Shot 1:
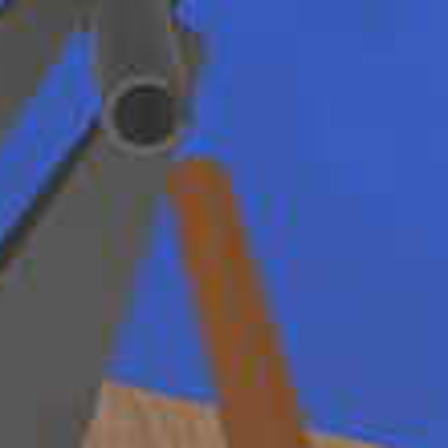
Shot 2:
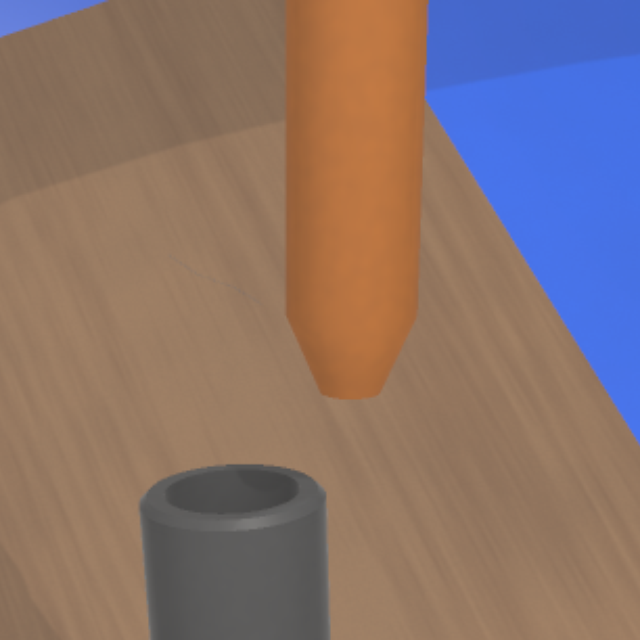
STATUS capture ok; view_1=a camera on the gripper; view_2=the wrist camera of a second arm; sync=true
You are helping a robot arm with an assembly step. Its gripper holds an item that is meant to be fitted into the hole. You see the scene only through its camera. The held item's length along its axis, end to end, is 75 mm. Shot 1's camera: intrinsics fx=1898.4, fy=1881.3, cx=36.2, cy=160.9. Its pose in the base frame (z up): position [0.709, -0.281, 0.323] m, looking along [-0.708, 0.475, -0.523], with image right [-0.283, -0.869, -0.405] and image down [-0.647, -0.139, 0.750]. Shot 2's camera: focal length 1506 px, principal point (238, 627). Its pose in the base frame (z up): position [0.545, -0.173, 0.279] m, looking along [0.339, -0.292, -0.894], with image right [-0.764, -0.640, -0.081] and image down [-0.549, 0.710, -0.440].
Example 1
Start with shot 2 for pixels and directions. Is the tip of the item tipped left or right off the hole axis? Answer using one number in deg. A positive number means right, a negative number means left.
-2
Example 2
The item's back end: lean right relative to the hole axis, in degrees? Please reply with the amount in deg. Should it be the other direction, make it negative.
2
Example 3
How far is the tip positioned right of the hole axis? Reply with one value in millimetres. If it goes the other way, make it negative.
6
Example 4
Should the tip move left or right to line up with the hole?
left
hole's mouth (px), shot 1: (145, 115)
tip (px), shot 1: (192, 169)
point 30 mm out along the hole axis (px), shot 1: (166, 241)
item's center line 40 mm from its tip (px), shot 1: (248, 374)
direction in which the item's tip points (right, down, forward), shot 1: [-0.04, -0.41, 0.91]
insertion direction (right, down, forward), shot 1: [-0.01, -0.38, 0.92]
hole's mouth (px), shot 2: (232, 490)
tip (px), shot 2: (350, 391)
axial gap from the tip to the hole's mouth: 5 mm
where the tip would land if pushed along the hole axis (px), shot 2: (352, 488)
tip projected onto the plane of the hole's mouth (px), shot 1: (188, 151)
